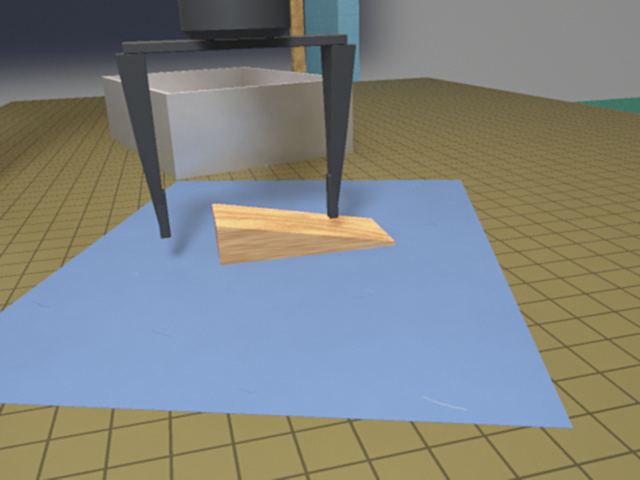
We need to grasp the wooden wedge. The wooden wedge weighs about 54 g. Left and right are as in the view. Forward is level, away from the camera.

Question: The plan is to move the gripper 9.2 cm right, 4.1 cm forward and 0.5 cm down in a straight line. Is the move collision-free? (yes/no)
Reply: no
